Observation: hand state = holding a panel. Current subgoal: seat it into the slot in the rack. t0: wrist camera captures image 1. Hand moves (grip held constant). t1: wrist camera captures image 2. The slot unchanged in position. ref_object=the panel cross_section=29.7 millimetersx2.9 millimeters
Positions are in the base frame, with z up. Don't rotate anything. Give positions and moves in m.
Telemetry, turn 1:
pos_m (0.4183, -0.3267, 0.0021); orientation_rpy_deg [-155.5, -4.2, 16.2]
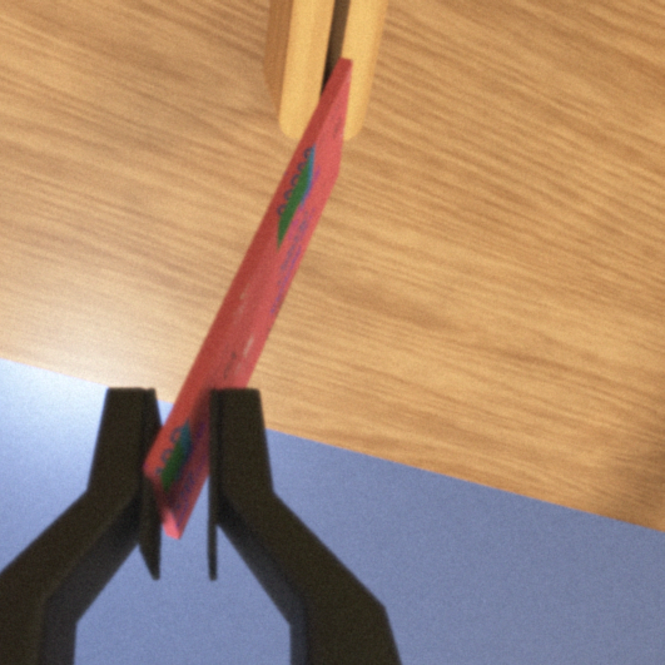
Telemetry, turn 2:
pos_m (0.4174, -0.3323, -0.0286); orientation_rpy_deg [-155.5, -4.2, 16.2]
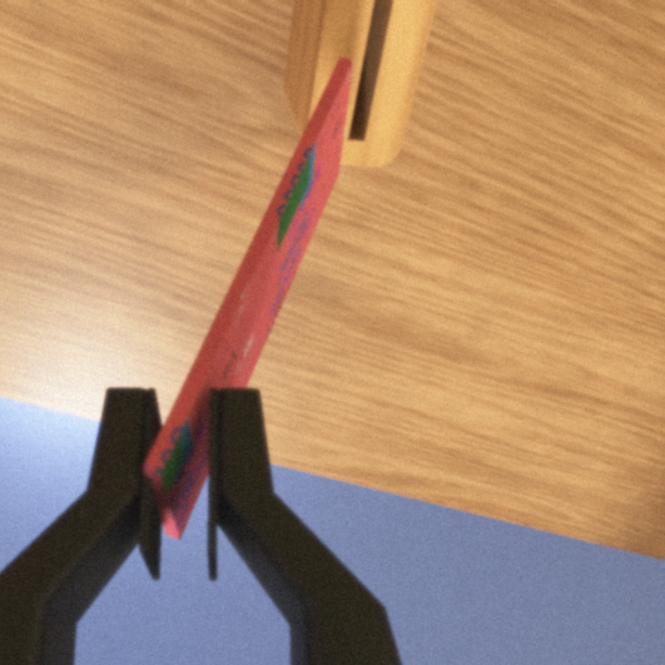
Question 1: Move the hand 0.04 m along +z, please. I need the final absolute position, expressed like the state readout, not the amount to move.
(0.4174, -0.3323, 0.0114)

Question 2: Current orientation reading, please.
[-155.5, -4.2, 16.2]
